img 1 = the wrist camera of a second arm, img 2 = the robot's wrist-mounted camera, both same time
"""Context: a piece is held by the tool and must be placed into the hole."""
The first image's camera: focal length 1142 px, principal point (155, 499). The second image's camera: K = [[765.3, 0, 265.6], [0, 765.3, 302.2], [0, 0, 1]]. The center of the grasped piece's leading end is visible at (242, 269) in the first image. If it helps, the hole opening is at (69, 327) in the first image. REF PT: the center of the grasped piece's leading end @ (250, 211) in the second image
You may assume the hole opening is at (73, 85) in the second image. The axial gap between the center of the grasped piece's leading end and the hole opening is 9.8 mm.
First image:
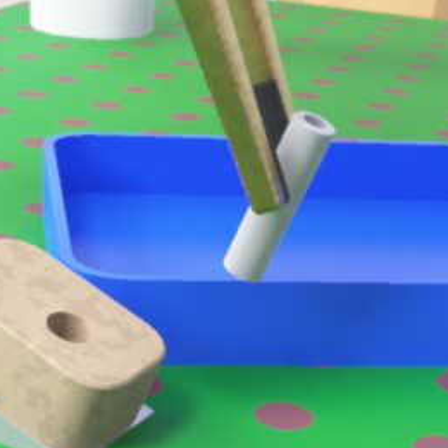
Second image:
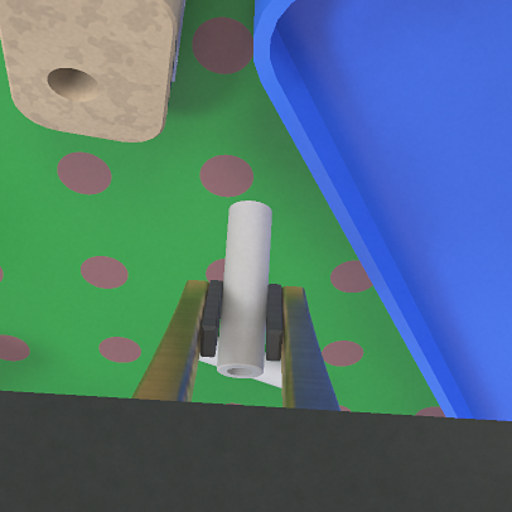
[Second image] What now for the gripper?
Move the piece 31 mm to the left and 13 mm toward the viewer. Then slide it straight in.
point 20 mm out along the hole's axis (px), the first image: (109, 225)
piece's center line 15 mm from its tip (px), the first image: (278, 196)
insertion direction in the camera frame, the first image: [-0.35, 0.69, 0.63]
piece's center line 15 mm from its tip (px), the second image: (245, 291)
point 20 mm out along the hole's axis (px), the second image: (50, 196)
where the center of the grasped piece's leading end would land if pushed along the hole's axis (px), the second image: (255, 162)
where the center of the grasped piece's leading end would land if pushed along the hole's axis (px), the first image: (221, 313)

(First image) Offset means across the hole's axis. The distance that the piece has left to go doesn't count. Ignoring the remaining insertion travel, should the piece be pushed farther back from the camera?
No.

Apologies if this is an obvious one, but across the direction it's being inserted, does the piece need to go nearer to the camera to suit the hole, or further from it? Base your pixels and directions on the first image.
nearer

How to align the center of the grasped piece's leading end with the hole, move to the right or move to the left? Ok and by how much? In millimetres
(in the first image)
23 mm left

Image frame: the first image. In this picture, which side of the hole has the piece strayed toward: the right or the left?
It has strayed toward the right.
